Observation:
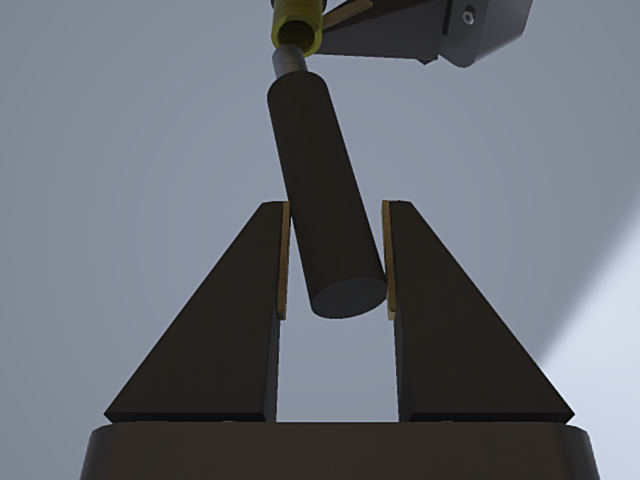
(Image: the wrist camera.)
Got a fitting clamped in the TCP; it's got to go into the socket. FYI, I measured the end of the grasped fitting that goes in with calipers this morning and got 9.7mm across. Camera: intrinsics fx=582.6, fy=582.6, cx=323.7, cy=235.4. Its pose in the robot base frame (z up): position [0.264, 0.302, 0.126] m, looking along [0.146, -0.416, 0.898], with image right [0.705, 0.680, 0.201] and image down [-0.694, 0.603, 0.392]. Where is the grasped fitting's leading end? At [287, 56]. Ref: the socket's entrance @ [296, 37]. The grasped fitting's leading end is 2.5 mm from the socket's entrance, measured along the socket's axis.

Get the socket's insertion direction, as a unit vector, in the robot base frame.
[0.65, -0.73, 0.22]

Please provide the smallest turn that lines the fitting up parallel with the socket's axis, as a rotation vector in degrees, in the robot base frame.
[-4, -1, 11]

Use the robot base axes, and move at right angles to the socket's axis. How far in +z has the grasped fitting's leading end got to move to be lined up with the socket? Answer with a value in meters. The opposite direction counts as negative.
-0.004

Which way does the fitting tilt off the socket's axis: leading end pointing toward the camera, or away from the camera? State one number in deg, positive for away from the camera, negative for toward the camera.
-0.2

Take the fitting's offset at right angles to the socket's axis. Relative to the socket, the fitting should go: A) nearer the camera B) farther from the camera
A

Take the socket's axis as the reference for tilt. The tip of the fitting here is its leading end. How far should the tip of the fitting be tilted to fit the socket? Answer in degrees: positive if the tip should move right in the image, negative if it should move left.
+12.0°

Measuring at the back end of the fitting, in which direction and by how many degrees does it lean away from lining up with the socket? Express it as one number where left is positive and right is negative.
-12.0°

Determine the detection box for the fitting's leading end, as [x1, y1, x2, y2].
[272, 43, 302, 69]

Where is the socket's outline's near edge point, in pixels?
[297, 21]

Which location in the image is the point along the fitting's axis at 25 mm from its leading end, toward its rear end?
[302, 113]

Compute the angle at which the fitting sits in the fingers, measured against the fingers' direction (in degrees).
11.9 degrees

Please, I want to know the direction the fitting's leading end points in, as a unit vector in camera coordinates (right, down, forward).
[-0.20, -0.80, 0.56]

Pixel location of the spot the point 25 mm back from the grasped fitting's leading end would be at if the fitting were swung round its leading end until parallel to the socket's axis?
[283, 113]

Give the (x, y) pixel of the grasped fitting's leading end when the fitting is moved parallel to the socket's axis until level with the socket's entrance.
[287, 51]

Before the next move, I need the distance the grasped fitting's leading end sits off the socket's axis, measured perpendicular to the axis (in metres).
0.006 m
